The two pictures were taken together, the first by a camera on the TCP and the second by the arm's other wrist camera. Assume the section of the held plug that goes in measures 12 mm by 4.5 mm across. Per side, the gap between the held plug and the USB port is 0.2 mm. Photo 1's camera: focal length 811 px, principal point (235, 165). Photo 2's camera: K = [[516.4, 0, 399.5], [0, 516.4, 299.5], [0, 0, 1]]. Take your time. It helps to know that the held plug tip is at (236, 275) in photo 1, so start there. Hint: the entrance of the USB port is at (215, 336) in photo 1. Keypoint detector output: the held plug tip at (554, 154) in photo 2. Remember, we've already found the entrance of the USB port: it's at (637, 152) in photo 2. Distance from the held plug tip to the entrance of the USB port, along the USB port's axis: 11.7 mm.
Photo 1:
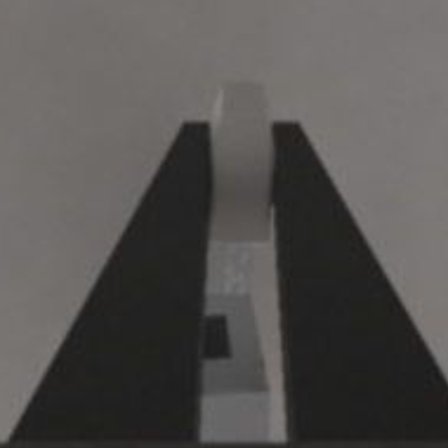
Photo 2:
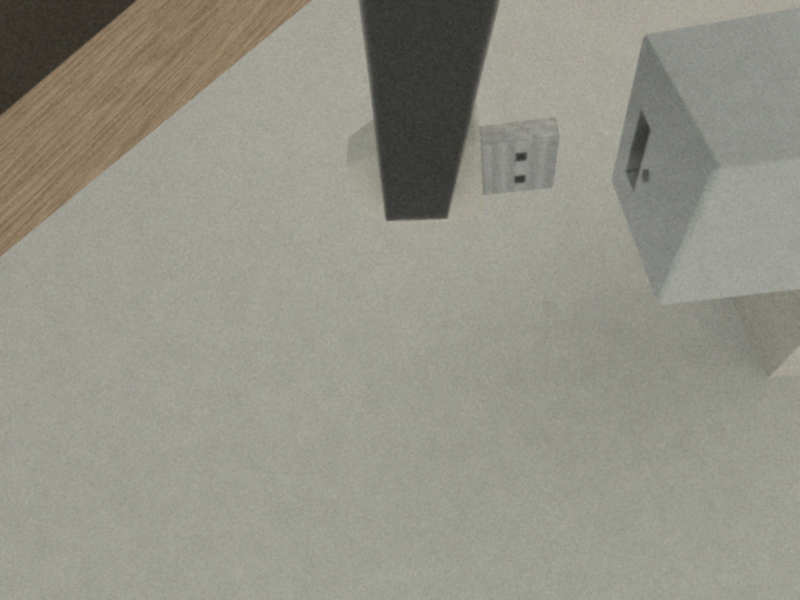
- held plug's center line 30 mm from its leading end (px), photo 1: (243, 116)
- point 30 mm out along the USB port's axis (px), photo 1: (210, 187)
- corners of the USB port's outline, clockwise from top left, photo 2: (640, 108), (650, 129), (633, 192), (625, 171)
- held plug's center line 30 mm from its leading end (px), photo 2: (375, 174)
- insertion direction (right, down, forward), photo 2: [0.99, -0.12, -0.12]
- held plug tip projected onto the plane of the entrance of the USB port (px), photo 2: (628, 142)
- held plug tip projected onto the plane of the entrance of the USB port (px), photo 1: (237, 329)

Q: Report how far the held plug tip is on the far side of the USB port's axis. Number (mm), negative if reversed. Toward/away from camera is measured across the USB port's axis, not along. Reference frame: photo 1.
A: 1.7

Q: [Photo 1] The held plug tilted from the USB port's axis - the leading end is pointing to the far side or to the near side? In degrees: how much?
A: 0°

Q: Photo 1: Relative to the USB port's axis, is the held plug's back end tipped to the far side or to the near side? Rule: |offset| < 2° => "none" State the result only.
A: none

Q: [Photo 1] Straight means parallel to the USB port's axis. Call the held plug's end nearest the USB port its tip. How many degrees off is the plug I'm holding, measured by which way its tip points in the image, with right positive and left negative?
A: -3°

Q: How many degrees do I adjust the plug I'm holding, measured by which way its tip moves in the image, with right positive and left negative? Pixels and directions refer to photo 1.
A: 3°

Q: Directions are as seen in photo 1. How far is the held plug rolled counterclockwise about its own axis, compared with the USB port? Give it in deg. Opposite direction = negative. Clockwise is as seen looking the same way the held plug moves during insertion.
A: -6

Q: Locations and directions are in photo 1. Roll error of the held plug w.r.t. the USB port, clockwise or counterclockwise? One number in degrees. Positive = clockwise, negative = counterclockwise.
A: 6
